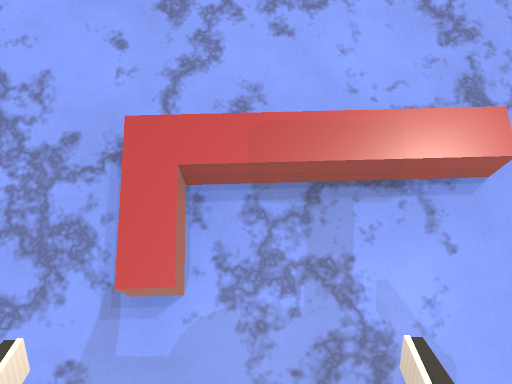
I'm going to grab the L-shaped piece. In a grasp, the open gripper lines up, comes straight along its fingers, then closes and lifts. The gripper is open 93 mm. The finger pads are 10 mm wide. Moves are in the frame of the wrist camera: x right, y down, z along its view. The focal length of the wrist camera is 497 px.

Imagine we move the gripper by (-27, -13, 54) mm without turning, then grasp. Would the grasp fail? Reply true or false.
false

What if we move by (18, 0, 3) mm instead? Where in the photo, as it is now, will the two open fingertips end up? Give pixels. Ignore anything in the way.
(104, 349) and (468, 346)

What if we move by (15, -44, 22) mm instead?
(113, 180) and (431, 178)
